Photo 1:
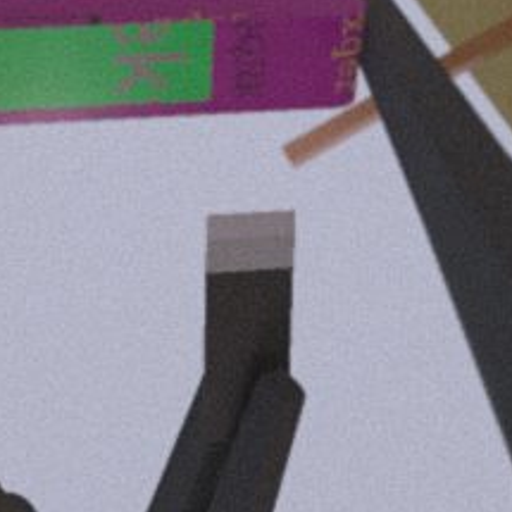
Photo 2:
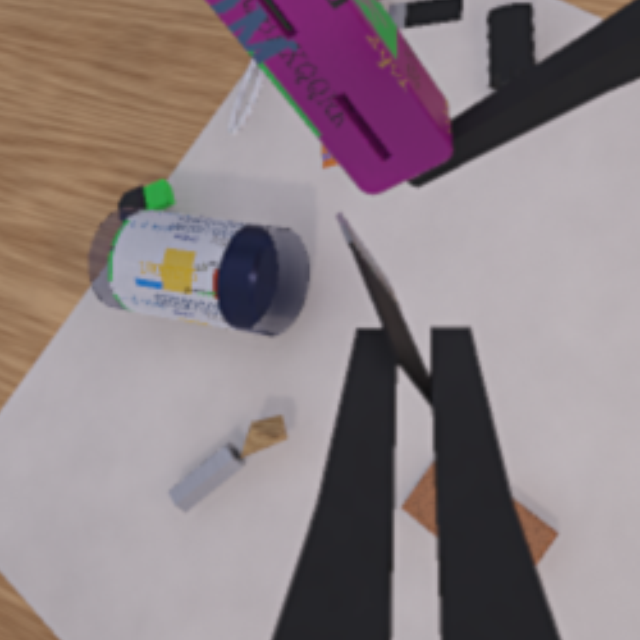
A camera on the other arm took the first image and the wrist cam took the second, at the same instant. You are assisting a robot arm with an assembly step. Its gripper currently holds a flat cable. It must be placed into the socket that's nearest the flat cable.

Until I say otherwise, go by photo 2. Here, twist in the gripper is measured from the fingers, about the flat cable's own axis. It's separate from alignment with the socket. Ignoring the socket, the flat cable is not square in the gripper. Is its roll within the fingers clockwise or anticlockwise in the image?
Anticlockwise

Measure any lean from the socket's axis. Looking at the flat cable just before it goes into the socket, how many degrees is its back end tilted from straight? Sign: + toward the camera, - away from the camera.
+11.5°

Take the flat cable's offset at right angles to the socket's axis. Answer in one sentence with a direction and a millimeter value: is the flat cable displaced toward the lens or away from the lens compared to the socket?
It is displaced 4 mm away from the lens.

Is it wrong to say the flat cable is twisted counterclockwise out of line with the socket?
Yes

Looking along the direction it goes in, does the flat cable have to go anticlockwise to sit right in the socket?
Yes

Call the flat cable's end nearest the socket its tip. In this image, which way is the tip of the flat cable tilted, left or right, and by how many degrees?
Left, 12.7 degrees
